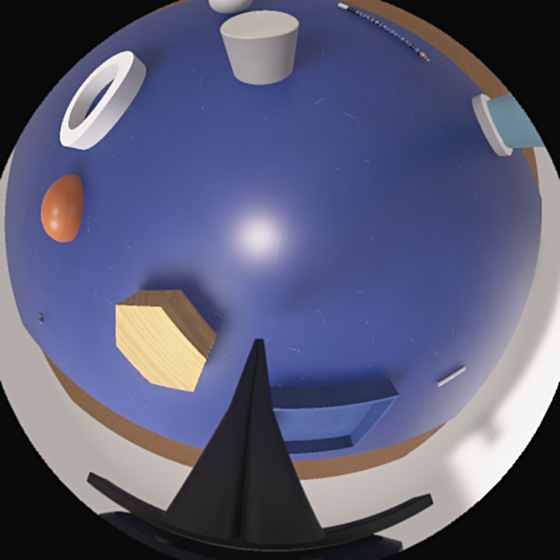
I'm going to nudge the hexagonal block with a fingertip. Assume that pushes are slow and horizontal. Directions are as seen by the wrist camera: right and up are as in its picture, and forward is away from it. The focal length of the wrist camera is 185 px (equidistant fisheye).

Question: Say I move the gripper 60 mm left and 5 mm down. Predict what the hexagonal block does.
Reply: It slides along with almost no turn.
